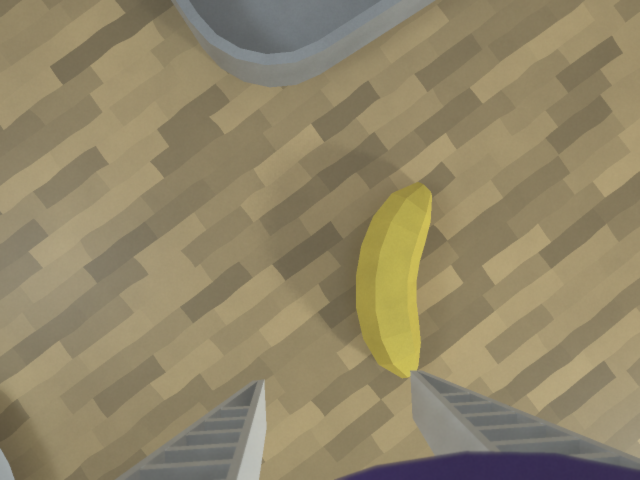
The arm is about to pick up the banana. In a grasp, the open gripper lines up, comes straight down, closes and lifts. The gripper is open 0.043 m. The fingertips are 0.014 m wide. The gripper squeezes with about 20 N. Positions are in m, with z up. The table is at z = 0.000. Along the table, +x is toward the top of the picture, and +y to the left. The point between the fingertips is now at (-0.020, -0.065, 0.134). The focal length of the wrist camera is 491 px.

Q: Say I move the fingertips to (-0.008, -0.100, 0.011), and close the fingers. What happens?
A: It's held firmly, and lifts cleanly.

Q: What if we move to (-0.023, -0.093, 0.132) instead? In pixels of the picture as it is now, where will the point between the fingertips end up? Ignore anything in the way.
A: (430, 405)

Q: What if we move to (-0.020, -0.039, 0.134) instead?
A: (250, 400)
